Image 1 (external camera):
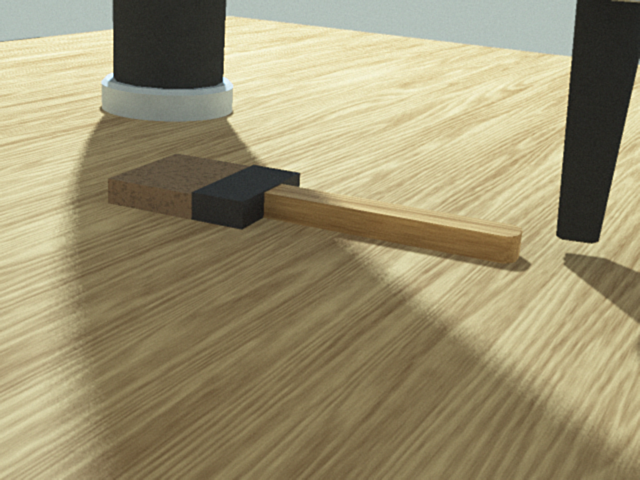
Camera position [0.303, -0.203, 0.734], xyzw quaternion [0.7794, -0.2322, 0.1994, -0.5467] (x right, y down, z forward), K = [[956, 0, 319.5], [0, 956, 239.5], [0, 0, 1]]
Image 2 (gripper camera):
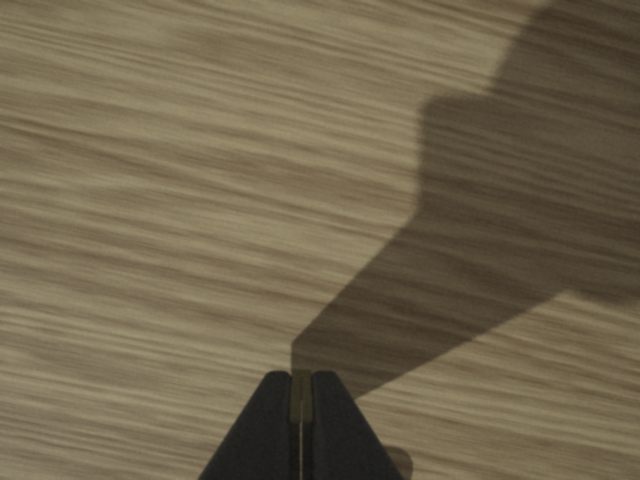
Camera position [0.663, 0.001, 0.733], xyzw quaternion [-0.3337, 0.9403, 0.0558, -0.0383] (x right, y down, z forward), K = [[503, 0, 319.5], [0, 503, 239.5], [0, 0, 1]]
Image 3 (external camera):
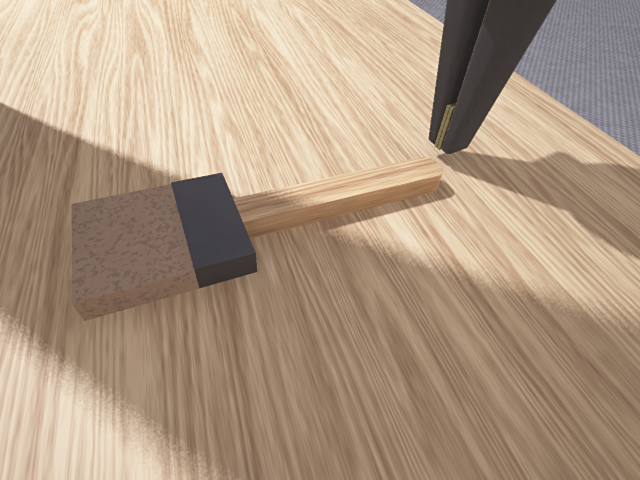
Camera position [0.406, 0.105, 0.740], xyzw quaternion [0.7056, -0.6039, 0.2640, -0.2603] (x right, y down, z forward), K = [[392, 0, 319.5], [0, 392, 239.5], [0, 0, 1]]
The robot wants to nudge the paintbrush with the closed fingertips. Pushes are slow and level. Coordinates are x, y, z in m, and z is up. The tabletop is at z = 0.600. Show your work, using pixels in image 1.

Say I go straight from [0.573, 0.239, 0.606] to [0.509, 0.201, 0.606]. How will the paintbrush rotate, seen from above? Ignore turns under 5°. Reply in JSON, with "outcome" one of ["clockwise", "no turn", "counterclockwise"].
Center of mass: [269, 199]
Path: [240, 152] to [167, 182]
Looking along the push, its line passes 0.054 m right of the center of mass.
Pushing on the right turns it counterclockwise.
Answer: {"outcome": "counterclockwise"}
